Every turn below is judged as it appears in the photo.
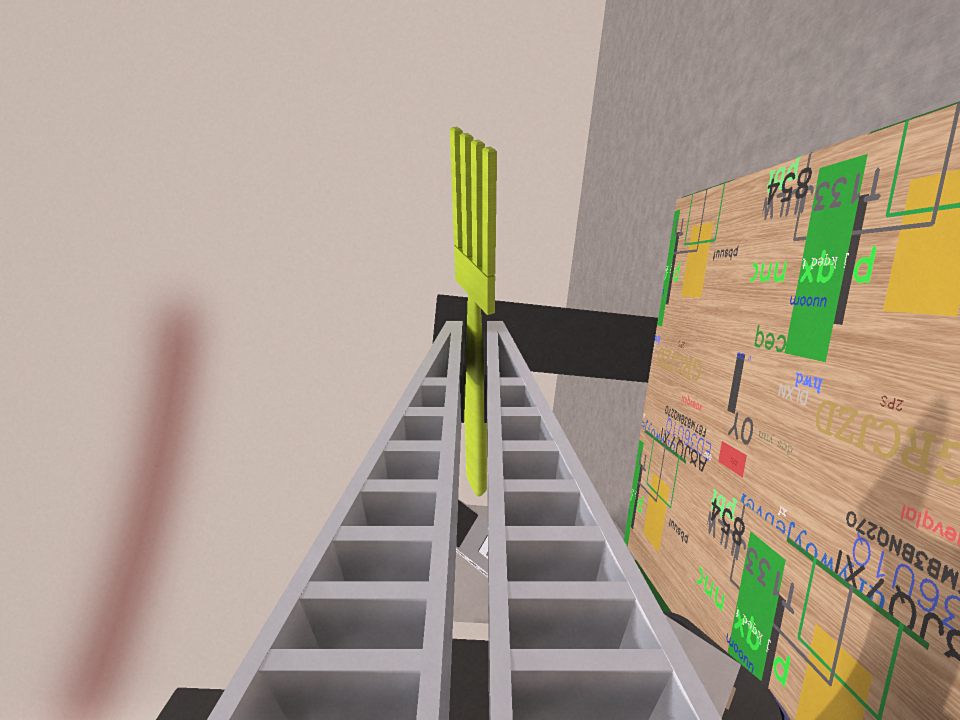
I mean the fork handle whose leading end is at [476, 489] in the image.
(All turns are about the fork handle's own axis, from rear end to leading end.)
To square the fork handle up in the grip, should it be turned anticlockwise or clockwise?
clockwise
